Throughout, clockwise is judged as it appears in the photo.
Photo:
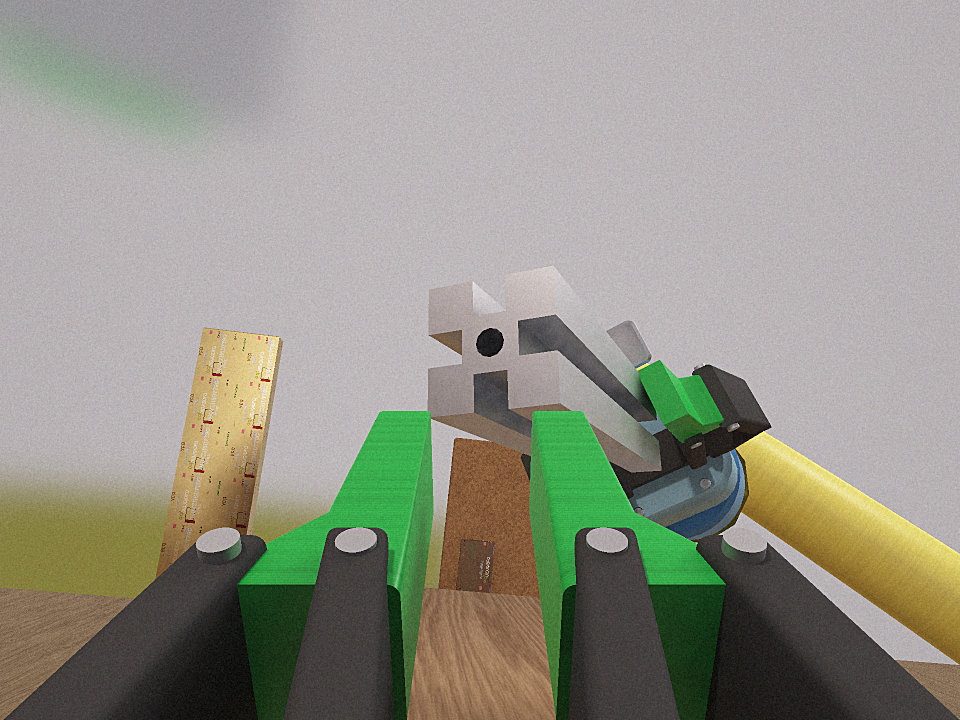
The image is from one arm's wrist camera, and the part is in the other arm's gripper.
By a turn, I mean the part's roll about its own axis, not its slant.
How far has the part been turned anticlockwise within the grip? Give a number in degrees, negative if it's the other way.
-21

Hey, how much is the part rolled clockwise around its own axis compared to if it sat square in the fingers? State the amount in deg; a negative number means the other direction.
+21
